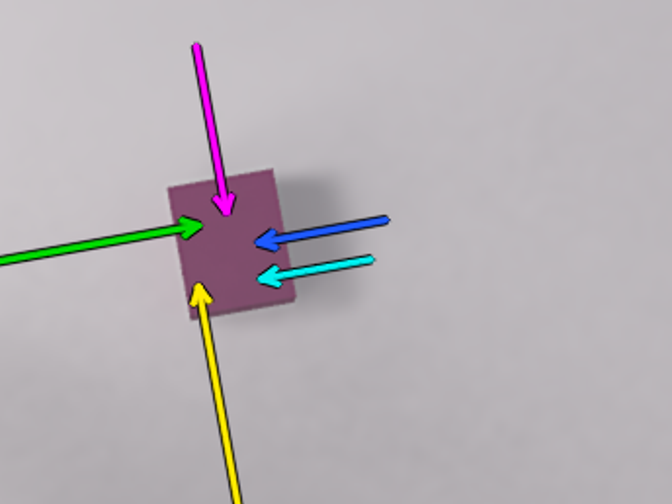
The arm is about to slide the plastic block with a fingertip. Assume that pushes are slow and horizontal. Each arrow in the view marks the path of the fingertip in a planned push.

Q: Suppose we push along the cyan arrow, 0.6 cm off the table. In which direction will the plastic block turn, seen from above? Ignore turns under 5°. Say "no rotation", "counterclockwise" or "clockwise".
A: clockwise
